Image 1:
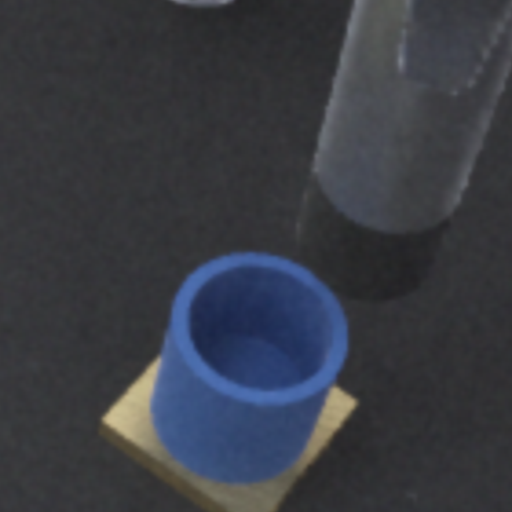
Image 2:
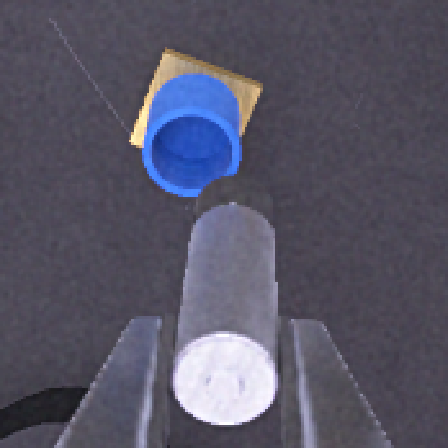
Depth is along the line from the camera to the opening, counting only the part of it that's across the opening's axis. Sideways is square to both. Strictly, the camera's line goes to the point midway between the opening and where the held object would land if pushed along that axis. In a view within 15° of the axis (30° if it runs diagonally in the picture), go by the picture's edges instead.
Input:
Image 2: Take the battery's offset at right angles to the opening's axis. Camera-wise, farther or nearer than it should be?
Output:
Farther

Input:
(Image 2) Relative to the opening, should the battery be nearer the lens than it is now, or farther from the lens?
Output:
Nearer

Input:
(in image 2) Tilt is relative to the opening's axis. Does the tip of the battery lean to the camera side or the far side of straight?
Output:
It leans to the far side, by 2°.

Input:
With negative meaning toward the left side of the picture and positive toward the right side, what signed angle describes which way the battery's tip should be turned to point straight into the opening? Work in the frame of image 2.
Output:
-2°

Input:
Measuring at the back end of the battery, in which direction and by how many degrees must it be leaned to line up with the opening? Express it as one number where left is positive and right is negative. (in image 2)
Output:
-2°

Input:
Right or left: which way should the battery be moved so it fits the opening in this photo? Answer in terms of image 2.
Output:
left
